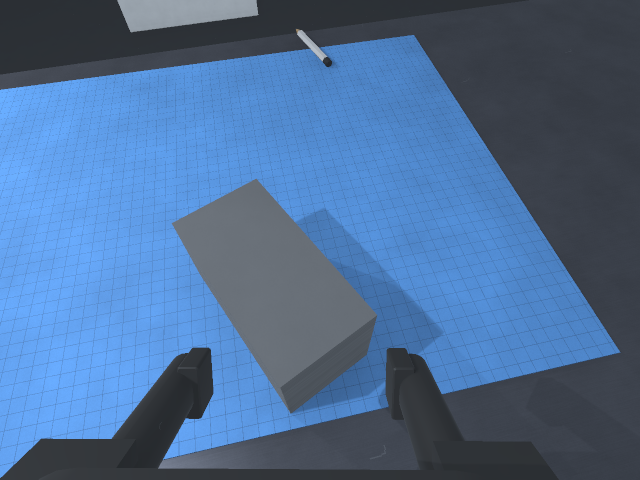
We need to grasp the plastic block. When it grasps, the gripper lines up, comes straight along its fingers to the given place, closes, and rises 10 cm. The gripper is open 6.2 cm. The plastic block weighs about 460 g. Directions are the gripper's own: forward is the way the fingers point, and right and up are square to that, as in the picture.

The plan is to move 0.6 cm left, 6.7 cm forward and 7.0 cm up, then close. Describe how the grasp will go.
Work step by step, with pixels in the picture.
Open fingertips: (231, 170) and (357, 169)
Their height above the table: 12.2 cm
Way in: clear.
Between the pads: nothing. They close 7.0 cm to the side of it.
Answer: The fingers miss it, and close on air.

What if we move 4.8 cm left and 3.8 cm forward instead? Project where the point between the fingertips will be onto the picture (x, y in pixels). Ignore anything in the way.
(200, 327)

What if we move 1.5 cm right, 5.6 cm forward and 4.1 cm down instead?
(337, 388)
